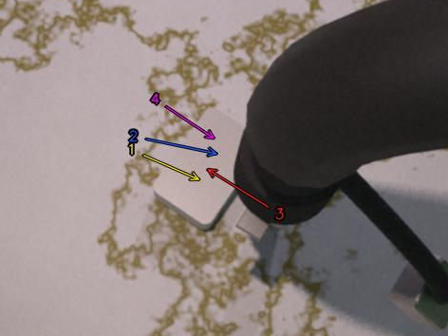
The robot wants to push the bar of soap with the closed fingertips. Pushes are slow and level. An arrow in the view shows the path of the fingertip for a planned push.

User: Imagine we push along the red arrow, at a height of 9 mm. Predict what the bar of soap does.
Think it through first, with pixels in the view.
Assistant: The push goes from (268, 207) to (208, 169).
In the view, it goes mostly left.
The center of mass is at (208, 168).
The push's line passes through the center of mass.
Pushing left, through the center of mass, slides it with almost no turn.
Answer: It slides along with almost no turn.
